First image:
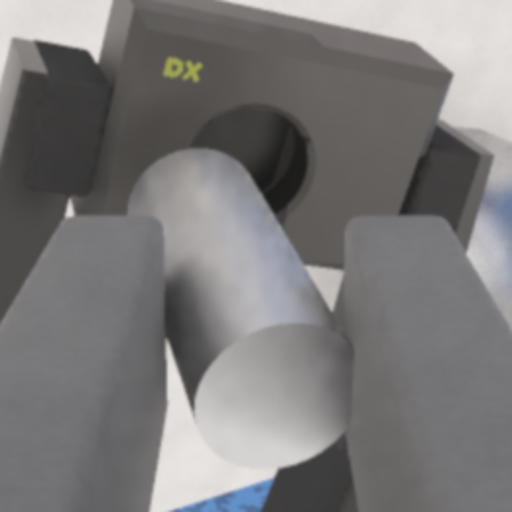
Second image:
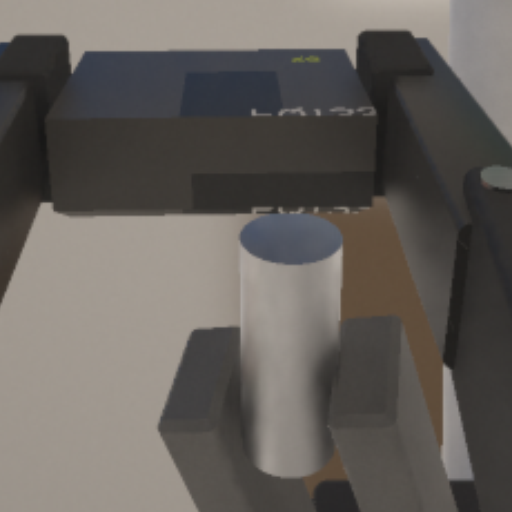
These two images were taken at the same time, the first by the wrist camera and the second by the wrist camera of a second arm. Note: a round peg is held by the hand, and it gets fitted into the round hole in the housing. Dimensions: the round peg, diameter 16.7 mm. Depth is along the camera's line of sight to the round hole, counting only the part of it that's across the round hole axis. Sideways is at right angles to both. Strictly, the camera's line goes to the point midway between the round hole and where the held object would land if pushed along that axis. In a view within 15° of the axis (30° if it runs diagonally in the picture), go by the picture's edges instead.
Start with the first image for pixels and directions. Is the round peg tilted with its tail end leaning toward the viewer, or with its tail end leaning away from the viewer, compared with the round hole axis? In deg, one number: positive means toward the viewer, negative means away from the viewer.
0
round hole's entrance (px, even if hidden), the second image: (233, 178)
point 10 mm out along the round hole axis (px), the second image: (234, 233)
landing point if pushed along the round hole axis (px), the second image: (291, 185)
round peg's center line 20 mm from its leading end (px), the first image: (229, 288)
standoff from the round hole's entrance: 9 mm
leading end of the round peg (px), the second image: (290, 236)
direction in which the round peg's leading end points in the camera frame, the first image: [-0.25, -0.44, 0.86]
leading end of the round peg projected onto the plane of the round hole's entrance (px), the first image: (178, 178)
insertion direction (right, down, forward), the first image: [-0.25, -0.44, 0.86]
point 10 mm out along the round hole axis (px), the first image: (267, 202)
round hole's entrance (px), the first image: (248, 170)
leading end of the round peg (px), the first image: (193, 209)
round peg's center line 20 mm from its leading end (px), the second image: (289, 341)
